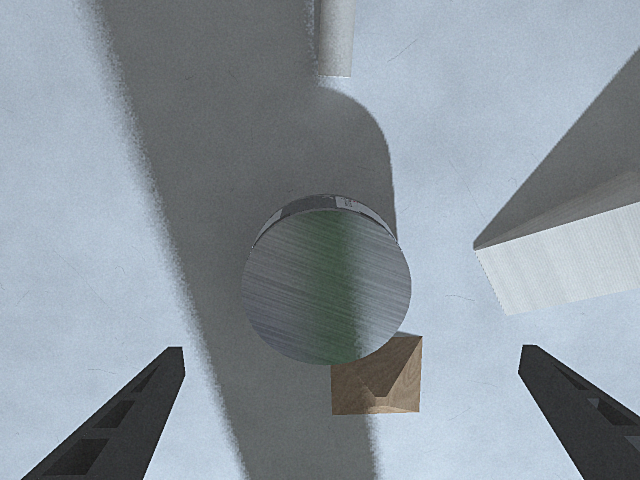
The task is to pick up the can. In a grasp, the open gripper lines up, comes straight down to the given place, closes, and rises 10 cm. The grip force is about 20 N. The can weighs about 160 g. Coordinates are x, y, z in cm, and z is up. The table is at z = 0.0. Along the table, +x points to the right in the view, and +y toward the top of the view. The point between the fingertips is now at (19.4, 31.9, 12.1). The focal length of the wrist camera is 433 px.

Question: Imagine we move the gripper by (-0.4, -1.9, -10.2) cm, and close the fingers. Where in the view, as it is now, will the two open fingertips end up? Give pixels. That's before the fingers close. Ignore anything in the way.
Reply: (235, 279) and (423, 279)

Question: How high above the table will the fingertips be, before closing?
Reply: 1.9 cm

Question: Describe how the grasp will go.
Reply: It's held firmly, and lifts cleanly.
